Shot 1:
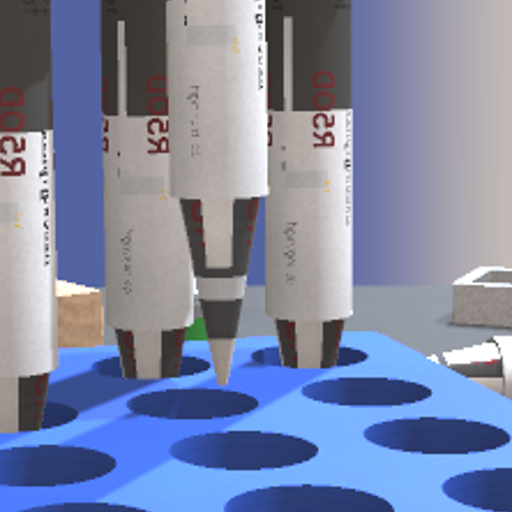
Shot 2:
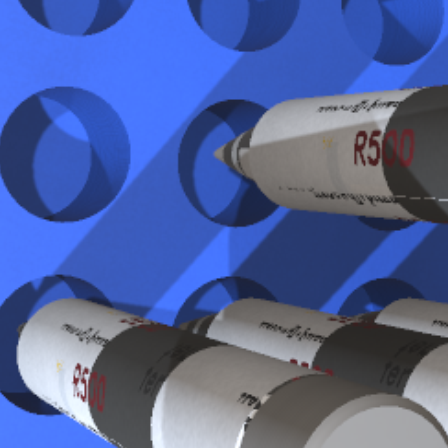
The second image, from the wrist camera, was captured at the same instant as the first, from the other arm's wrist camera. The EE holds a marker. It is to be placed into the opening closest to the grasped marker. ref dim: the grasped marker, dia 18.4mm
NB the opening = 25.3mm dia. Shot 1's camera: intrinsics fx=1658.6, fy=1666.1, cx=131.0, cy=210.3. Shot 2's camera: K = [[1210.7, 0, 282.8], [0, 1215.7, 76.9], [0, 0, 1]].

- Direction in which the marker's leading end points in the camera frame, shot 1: [0.02, 1.00, 0.09]
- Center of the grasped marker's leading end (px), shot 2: (218, 153)
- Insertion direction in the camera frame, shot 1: [0.02, 0.99, 0.12]
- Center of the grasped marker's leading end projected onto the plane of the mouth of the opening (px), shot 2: (211, 154)
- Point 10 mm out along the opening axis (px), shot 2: (258, 161)

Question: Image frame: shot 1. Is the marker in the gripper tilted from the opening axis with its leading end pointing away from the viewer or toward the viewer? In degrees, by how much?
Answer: Toward, 1 degree
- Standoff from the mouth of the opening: 4 mm
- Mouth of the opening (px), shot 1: (192, 403)
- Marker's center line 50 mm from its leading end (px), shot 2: (338, 154)
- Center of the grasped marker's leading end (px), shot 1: (222, 384)
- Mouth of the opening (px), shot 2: (237, 162)
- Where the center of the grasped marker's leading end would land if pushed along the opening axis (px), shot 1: (222, 403)
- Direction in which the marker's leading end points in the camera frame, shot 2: [-0.43, 0.06, 0.90]

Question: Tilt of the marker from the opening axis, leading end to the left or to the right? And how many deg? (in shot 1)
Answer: 0 degrees
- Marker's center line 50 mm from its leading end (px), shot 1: (217, 118)
